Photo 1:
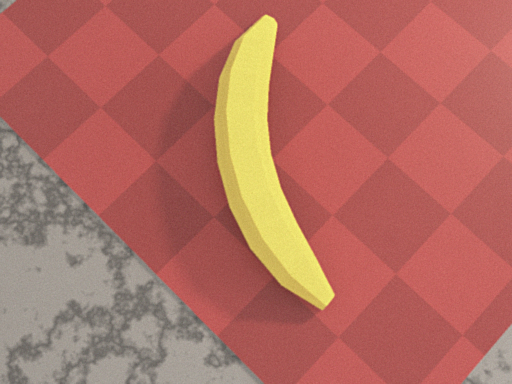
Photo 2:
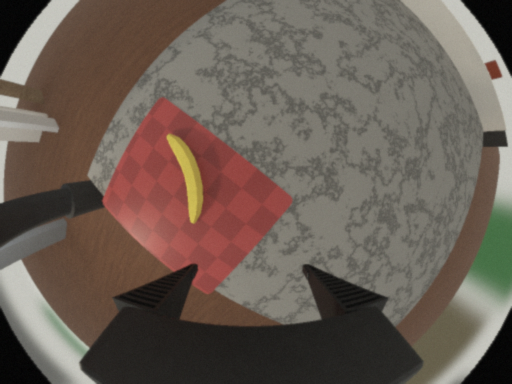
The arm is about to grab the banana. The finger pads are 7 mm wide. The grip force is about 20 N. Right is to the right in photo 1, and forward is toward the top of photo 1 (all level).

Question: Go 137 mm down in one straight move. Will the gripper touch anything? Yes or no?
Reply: No
